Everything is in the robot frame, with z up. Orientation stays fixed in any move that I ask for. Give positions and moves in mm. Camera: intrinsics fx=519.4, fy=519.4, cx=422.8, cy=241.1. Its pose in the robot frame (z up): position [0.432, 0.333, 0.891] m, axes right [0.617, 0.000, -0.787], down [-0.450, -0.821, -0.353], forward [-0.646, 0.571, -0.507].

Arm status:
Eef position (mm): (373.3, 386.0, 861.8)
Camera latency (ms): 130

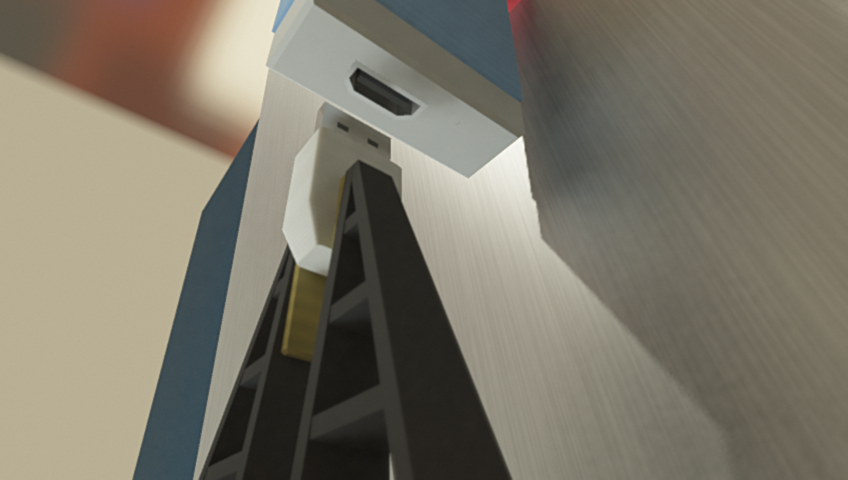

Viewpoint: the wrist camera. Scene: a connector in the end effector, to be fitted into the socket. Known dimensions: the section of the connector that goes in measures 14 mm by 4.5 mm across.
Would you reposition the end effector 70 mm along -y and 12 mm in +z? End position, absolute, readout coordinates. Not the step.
(373.3, 316.0, 873.8)
